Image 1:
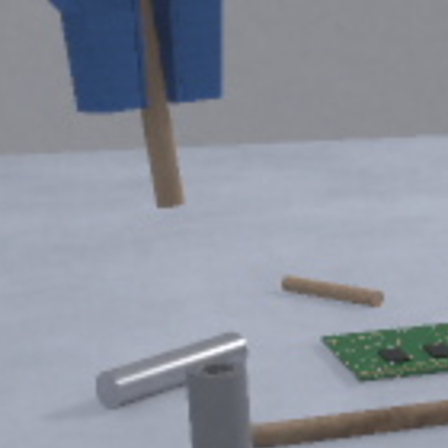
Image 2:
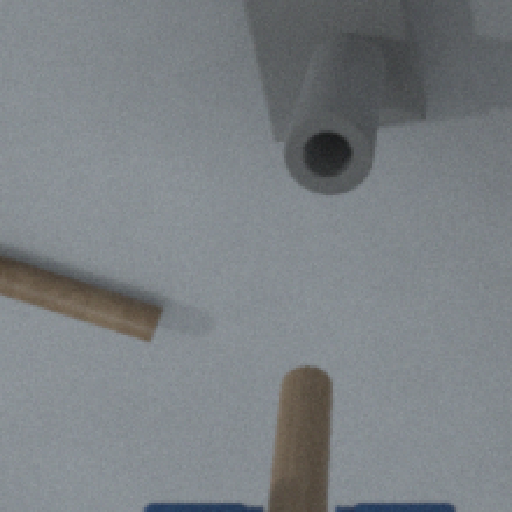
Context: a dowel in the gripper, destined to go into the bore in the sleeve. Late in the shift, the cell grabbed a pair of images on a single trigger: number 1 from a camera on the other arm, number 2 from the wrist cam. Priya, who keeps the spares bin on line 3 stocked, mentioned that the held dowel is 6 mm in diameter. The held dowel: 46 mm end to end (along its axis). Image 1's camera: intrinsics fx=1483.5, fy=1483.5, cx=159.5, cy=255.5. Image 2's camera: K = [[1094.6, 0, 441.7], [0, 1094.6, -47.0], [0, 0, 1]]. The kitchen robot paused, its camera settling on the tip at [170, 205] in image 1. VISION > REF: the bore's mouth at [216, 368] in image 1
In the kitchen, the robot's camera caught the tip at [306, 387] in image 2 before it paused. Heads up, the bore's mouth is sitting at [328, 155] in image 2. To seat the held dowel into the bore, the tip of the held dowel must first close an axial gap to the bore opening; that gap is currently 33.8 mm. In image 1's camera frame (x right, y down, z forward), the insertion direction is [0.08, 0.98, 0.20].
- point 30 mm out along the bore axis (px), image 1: [206, 229]
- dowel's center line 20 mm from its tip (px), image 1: [155, 113]
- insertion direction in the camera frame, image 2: [0.00, -0.26, 0.96]
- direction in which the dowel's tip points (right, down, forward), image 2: [-0.06, -0.34, 0.94]
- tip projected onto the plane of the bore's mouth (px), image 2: [334, 236]
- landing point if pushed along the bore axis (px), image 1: [182, 357]
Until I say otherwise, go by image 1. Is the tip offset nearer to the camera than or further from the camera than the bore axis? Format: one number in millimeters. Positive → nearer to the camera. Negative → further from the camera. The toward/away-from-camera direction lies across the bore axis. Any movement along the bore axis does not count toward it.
-10.8
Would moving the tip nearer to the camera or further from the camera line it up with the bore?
nearer
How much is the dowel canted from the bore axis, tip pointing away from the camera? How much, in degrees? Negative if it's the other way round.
-2
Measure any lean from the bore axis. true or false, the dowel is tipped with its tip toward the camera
true
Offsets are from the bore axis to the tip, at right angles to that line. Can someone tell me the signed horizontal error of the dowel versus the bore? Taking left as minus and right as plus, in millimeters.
-7.0 mm
